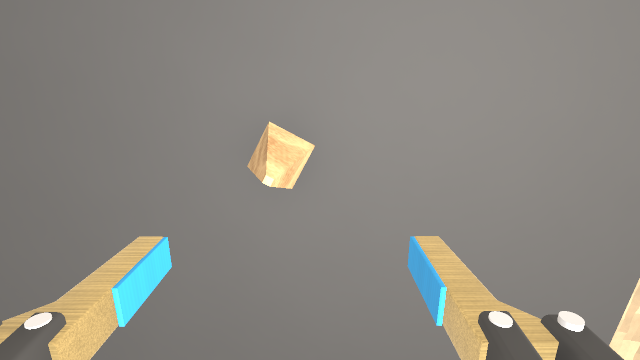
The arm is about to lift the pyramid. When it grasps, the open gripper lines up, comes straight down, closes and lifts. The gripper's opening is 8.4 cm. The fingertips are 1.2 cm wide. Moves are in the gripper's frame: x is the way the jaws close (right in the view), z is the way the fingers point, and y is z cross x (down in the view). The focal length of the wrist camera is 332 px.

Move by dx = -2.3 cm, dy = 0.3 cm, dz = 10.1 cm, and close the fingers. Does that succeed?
Yes

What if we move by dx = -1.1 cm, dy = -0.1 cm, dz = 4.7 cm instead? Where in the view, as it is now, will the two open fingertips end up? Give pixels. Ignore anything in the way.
(188, 203) and (360, 203)

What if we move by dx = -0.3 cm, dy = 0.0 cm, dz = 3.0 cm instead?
(192, 217) and (383, 217)

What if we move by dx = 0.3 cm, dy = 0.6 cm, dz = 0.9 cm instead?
(189, 253) and (408, 253)

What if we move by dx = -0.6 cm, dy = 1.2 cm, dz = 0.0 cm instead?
(156, 281) and (388, 280)

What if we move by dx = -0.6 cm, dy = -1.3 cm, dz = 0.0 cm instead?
(147, 217) and (393, 217)

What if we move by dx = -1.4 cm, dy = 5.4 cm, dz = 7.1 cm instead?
(208, 275) and (347, 275)

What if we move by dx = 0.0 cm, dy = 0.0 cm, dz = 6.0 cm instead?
(218, 196) and (378, 196)

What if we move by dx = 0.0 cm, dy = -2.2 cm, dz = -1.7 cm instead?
(135, 210) and (429, 210)
